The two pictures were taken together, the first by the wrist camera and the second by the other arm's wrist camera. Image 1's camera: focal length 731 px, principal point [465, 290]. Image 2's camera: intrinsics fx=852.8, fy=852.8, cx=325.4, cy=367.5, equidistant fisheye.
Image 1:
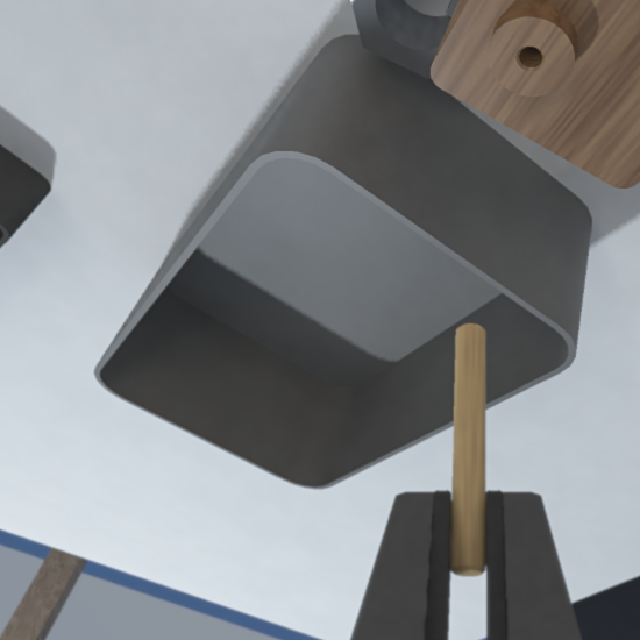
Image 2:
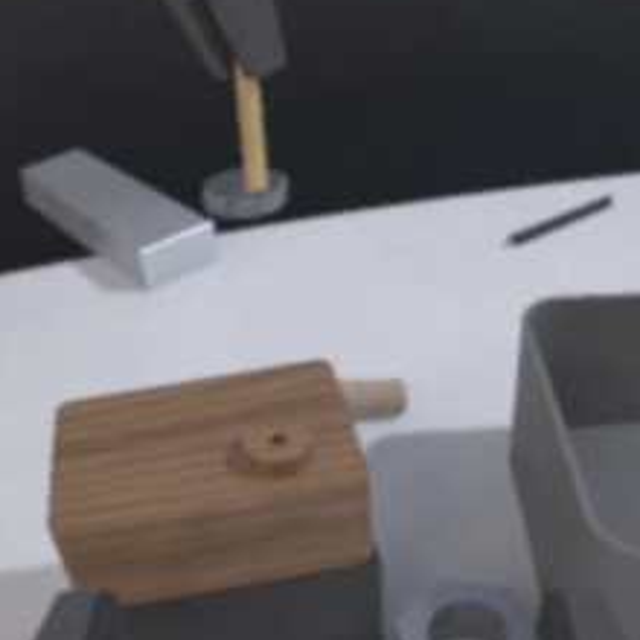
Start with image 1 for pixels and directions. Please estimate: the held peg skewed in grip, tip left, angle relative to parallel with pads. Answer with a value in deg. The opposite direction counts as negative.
0

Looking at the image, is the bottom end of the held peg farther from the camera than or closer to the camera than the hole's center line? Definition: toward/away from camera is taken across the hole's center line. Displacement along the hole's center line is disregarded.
Farther

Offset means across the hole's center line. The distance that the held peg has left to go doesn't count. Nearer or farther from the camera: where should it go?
nearer

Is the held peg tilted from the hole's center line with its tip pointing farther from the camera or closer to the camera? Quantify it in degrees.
Closer, 6°

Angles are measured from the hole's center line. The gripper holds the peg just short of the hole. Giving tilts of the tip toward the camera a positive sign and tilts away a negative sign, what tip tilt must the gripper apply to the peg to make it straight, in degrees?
-6°

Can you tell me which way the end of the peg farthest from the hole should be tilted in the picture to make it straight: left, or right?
Left

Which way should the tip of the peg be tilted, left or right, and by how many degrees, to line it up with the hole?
Right, 12 degrees

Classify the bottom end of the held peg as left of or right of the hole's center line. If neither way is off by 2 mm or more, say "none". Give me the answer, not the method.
none

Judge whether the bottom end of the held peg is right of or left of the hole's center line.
Right
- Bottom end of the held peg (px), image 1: [470, 329]
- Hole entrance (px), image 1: [530, 58]
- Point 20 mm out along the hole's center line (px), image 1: [514, 119]
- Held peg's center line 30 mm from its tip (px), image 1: [468, 553]
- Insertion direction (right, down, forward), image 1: [0.20, -0.74, 0.64]
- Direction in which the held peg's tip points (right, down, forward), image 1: [0.01, -0.83, 0.55]
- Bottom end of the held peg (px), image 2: [257, 189]
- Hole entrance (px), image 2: [277, 438]
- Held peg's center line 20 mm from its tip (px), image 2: [248, 93]
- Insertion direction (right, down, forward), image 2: [0.06, 0.80, 0.59]
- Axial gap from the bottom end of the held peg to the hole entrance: 65 mm
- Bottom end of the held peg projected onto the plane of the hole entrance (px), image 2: [284, 430]
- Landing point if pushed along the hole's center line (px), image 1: [534, 72]
